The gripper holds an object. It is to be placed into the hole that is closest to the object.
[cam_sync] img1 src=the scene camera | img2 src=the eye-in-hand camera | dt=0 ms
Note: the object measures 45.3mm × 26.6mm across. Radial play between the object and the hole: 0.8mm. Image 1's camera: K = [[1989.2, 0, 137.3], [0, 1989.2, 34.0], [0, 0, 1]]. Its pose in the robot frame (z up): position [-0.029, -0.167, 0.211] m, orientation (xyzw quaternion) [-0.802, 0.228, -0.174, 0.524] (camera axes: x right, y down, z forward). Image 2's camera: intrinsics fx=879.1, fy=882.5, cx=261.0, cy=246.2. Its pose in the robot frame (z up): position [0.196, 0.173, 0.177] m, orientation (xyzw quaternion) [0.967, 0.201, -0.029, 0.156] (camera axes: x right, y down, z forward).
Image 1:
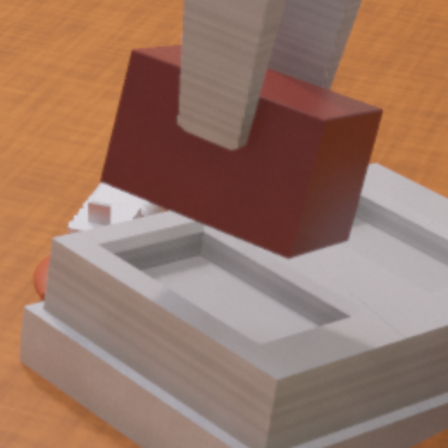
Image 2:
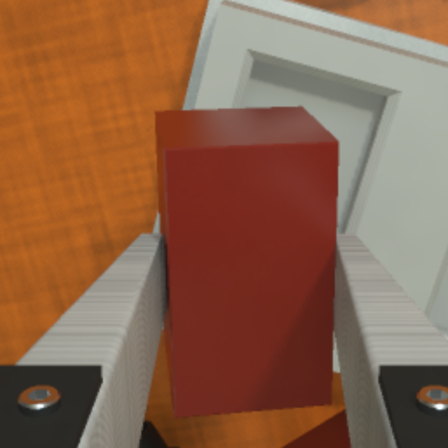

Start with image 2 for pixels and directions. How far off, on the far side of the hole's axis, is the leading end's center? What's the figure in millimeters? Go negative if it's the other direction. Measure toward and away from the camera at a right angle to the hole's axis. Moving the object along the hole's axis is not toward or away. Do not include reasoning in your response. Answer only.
2
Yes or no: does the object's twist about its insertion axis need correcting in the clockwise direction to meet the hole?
Yes
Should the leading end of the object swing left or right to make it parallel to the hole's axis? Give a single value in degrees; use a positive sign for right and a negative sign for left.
9
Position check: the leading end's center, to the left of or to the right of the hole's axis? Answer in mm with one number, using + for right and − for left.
-12
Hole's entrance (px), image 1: (230, 277)
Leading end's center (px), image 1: (223, 212)
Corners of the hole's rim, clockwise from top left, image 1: (110, 246), (204, 223), (355, 309), (259, 338)
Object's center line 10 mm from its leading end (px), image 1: (235, 166)
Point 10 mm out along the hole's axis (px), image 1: (237, 234)
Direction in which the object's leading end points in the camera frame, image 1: [-0.23, 0.95, 0.19]
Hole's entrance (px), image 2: (290, 189)
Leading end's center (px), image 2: (230, 228)
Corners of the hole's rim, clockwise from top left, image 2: (253, 61), (389, 98), (323, 307), (197, 275)
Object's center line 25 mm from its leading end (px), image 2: (250, 277)
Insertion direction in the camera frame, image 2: [0.00, -0.32, 0.95]
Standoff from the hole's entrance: 19 mm
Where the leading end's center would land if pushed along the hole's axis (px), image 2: (234, 199)
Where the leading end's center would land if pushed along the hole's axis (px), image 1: (210, 297)
